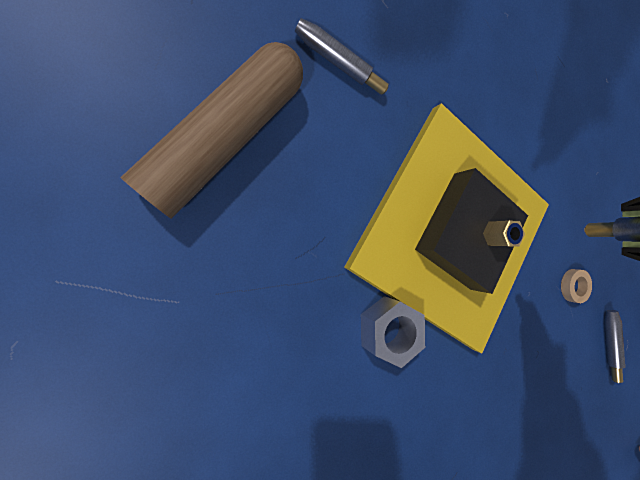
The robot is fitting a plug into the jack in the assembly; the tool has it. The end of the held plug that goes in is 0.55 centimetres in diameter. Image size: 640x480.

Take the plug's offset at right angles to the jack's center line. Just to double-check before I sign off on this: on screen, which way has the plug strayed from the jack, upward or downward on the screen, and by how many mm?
Upward, 1.0 mm
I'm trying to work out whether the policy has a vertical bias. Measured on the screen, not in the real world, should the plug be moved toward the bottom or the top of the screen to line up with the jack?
Bottom
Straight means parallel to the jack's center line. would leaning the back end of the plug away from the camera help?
yes
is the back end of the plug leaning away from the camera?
no
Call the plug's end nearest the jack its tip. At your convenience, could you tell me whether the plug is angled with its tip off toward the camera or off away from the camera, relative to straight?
Away
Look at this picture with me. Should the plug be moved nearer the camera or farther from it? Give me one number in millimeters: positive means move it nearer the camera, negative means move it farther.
+13.8 mm
